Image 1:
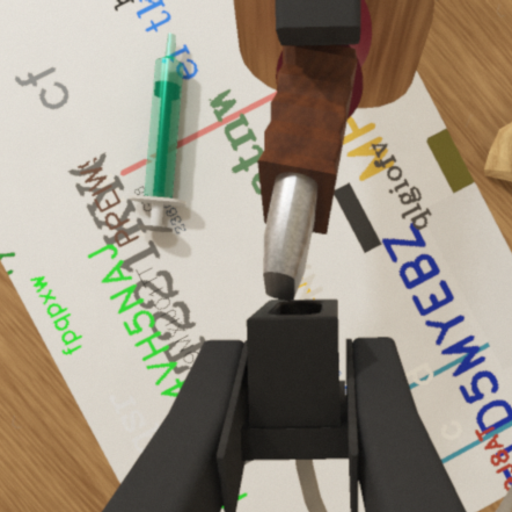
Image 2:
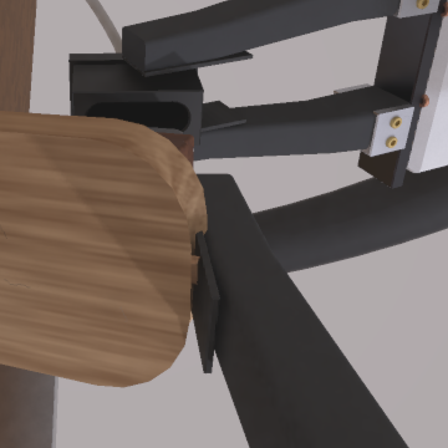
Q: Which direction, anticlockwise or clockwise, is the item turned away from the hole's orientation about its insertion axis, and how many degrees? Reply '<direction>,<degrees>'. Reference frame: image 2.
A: anticlockwise,3

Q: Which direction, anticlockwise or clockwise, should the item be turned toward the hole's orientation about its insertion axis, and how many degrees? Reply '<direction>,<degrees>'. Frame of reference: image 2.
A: clockwise,3

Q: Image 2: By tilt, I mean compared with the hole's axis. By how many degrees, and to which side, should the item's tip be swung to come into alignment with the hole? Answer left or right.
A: 19 degrees, left

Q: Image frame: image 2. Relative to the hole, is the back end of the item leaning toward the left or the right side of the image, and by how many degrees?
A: Toward the left side, 19 degrees

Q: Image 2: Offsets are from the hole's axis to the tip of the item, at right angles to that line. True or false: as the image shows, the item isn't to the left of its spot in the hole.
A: True

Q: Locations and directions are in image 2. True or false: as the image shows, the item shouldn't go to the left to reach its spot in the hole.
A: False

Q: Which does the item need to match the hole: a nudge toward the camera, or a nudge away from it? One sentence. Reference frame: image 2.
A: It needs a nudge toward the camera.

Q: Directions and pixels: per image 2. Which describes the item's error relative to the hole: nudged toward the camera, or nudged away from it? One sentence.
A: It's nudged away from the camera.

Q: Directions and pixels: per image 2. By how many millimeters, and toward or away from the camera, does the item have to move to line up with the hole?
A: 4 mm toward the camera.

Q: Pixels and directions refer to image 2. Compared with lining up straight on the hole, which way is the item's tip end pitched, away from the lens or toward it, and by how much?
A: Away from the lens, 14°
